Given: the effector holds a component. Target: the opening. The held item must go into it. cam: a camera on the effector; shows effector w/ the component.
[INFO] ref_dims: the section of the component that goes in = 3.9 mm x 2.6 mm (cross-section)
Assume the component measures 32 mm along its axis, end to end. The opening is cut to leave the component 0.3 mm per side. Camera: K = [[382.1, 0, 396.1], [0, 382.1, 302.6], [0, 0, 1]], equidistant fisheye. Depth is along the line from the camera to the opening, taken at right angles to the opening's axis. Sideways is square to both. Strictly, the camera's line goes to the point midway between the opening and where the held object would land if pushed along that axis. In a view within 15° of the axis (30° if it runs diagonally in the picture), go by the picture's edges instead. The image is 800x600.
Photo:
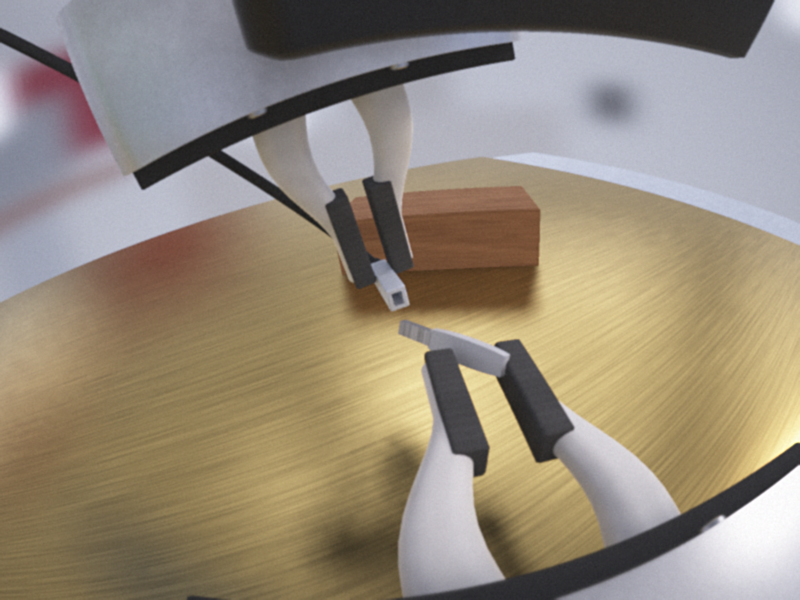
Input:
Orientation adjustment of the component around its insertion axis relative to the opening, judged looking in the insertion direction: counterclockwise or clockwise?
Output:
counterclockwise
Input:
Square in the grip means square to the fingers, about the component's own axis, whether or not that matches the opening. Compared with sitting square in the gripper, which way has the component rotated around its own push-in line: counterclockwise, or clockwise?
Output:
It has rotated clockwise, by 18 degrees.
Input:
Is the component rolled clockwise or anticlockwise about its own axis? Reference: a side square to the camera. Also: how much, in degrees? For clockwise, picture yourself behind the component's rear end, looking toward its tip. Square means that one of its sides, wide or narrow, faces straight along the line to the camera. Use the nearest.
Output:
anticlockwise, 19°
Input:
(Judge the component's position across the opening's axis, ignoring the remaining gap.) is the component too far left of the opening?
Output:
yes
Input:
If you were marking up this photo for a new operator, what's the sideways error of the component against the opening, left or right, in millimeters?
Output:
Left, 3.2 mm
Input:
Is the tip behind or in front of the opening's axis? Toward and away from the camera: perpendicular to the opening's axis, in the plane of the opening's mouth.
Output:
behind
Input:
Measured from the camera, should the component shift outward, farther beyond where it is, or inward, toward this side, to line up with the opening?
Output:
Inward
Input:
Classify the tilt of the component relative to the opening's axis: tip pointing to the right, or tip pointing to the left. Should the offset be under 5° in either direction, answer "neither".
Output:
left
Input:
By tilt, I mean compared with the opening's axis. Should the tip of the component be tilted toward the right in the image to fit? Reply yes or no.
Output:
yes
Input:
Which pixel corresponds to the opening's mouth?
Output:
[398, 298]
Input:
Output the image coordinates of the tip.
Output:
[402, 326]
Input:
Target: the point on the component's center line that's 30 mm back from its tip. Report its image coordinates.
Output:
[496, 362]
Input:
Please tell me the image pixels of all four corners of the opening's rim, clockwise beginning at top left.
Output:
[391, 294], [401, 290], [404, 303], [394, 306]
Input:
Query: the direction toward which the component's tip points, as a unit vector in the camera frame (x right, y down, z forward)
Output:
[-0.71, -0.24, 0.66]
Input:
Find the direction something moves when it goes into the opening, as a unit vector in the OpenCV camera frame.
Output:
[-0.28, -0.43, 0.86]
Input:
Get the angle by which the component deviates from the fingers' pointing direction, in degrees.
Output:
40°
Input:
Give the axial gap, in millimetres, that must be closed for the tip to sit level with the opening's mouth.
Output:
11.0 mm
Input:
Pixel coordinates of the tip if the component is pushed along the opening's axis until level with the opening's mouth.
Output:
[391, 308]
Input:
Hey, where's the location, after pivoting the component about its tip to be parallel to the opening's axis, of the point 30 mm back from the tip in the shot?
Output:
[443, 395]
